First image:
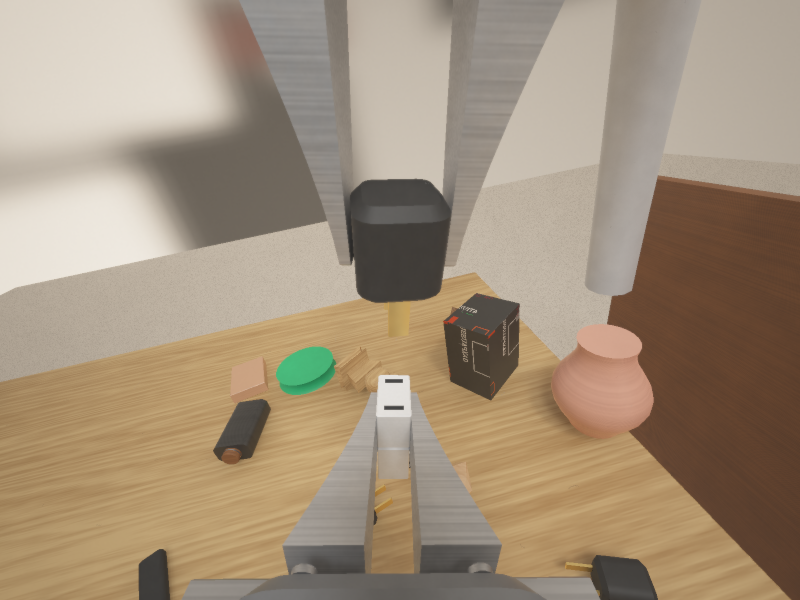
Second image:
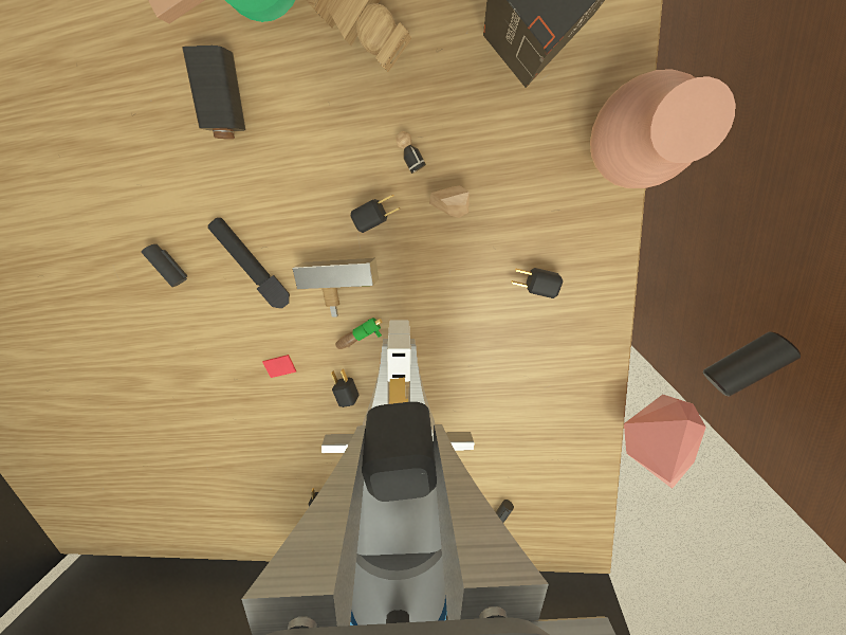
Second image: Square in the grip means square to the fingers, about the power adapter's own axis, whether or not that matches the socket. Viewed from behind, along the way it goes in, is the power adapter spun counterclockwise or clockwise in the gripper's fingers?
counterclockwise

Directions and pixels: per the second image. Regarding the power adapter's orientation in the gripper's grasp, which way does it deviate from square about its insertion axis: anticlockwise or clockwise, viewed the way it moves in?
Anticlockwise

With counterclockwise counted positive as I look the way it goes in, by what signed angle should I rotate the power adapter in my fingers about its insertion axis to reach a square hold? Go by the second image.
-7°

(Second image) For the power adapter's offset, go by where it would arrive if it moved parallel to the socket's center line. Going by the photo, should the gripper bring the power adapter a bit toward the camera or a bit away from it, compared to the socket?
A bit away from the camera, 4.9 mm.

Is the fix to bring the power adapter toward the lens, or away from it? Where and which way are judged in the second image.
Away from the lens, 4.9 mm.

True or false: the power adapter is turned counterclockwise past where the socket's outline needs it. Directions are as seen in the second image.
True

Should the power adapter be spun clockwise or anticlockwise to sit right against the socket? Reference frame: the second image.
clockwise

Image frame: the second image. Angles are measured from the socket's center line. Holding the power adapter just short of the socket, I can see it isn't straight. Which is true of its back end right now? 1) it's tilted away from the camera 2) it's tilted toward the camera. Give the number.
1

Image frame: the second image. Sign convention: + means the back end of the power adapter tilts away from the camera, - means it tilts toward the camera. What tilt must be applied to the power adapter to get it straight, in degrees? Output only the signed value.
-10
